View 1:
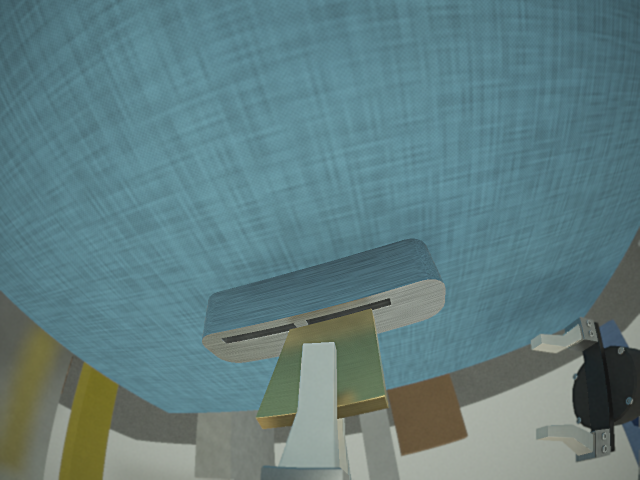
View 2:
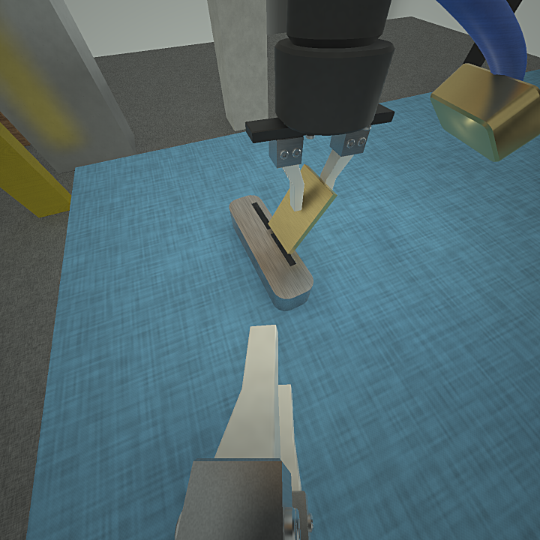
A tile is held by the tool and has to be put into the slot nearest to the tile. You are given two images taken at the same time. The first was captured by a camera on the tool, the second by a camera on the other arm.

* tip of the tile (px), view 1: [331, 324]
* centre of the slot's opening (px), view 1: [348, 313]
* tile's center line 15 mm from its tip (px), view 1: [329, 340]
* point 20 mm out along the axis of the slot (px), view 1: [355, 350]
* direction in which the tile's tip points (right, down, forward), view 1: [0.09, -0.19, 0.98]
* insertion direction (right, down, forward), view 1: [-0.09, -0.66, 0.74]
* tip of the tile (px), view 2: [279, 238]
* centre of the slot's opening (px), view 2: [282, 248]
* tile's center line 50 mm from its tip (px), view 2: [310, 192]
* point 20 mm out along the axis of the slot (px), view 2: [283, 234]
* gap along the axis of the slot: 4 mm
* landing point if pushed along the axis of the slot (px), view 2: [279, 241]
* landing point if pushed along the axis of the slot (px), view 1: [330, 317]
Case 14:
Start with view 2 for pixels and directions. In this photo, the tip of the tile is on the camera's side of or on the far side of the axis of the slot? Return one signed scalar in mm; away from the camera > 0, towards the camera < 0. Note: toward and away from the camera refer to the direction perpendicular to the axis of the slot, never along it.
8
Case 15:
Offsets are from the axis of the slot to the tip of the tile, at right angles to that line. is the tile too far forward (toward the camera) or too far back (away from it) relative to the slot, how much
too far back, 8 mm
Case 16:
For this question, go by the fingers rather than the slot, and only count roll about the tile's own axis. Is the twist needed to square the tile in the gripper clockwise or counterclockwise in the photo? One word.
clockwise
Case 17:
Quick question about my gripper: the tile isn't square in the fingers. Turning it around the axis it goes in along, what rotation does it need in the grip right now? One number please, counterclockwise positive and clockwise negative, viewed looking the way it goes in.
-11°
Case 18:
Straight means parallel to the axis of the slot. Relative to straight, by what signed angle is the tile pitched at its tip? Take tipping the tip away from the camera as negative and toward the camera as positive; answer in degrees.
+18°
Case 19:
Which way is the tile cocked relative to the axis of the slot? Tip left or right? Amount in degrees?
left, 28 deg
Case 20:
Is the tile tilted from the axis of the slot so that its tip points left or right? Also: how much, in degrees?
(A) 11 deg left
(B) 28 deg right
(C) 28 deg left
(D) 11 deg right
C
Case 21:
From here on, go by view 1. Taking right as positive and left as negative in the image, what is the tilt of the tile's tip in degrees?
6°
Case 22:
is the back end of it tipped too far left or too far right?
left
